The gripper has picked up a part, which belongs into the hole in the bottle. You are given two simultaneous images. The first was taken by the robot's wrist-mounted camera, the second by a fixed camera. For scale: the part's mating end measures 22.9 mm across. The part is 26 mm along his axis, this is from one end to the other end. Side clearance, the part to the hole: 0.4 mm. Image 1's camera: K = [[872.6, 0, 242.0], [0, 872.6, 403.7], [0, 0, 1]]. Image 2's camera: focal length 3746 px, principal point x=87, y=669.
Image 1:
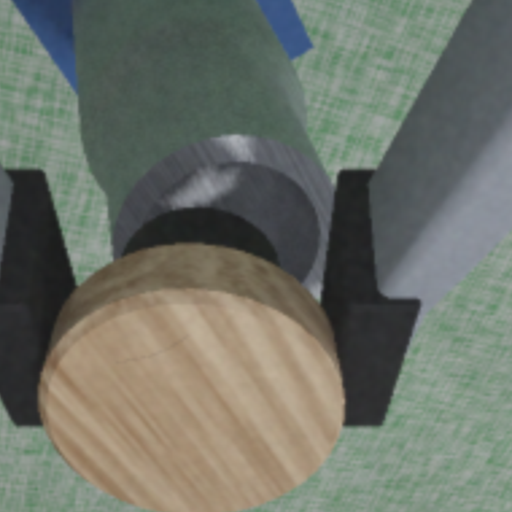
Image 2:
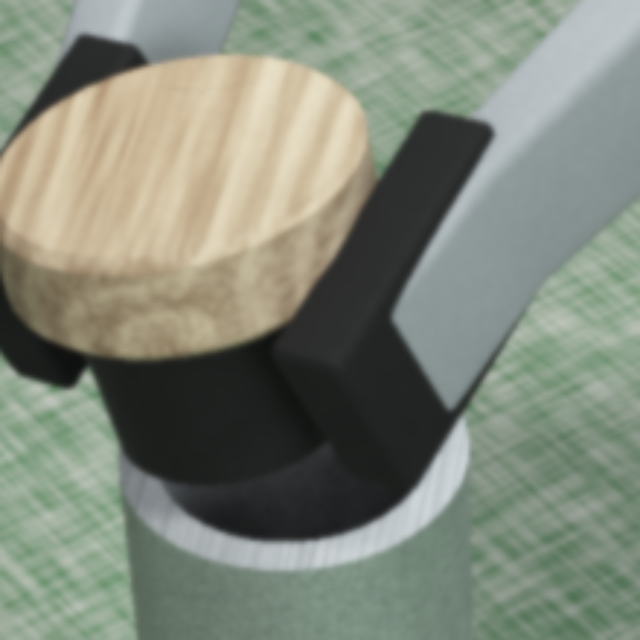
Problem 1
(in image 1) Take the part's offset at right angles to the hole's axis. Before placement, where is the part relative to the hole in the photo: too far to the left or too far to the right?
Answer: It's too far to the left.

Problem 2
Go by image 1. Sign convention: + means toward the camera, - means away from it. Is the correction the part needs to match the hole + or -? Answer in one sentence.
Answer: The correction is +.

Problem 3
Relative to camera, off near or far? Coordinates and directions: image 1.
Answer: Far

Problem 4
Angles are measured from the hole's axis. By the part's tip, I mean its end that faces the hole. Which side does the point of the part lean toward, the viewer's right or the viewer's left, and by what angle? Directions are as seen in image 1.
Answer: The viewer's right, 9°

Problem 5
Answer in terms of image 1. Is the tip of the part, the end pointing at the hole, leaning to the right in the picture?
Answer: Yes

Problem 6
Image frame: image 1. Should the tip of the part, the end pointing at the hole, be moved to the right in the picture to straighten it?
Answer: No
